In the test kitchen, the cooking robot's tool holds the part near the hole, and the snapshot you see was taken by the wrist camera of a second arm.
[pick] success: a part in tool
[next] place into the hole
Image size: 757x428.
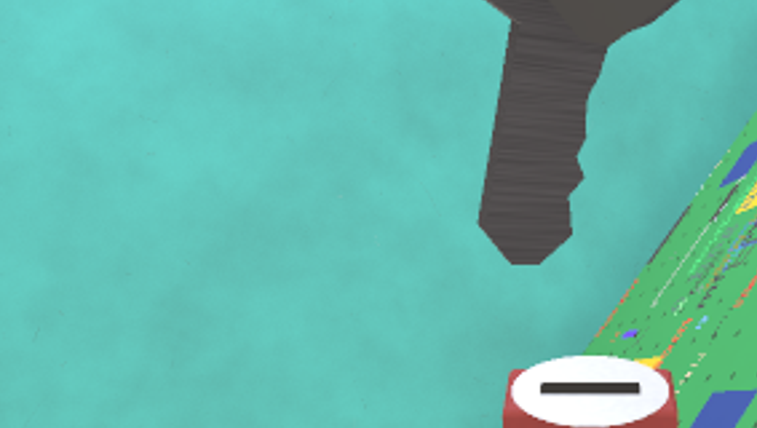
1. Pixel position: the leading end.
(521, 260)
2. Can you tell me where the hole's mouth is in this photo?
(590, 389)
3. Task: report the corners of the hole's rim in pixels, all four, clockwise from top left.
(541, 382), (639, 382), (640, 395), (539, 395)
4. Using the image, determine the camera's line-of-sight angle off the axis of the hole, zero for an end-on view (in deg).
64°
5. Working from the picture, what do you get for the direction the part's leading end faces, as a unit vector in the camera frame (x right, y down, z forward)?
[-0.19, 0.94, 0.28]
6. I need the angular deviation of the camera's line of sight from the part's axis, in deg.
71°
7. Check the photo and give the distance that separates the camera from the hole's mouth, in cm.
10.1 cm
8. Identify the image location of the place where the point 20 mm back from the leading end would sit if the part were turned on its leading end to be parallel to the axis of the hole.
(516, 40)
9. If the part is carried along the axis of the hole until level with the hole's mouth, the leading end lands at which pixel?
(523, 385)
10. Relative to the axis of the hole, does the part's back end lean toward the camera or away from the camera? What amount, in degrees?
Away, 1°
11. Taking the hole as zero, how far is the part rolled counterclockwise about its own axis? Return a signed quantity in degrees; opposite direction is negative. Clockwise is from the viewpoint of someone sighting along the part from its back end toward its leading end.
+25
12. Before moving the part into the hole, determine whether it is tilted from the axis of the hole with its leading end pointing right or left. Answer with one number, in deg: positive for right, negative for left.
-11
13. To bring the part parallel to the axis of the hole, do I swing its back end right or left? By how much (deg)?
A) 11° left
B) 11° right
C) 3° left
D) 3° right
A
